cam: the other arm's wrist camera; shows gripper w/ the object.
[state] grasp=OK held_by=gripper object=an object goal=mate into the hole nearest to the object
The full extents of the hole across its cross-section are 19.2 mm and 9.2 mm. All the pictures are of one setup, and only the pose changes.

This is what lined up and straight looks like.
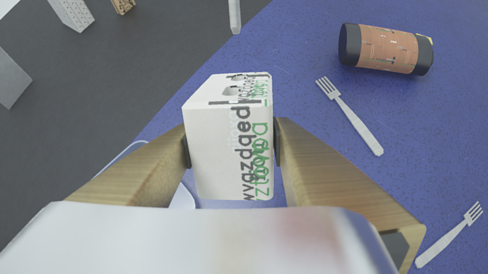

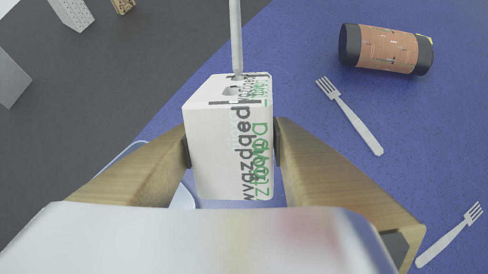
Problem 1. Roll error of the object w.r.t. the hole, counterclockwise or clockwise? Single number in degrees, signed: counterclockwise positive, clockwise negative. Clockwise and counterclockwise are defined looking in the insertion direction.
0

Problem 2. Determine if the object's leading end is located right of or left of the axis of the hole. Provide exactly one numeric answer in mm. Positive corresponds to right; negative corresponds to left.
-0.6

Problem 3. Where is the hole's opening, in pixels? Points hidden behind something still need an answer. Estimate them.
(239, 77)

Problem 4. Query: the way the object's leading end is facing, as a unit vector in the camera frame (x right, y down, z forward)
[0.05, 0.95, 0.30]
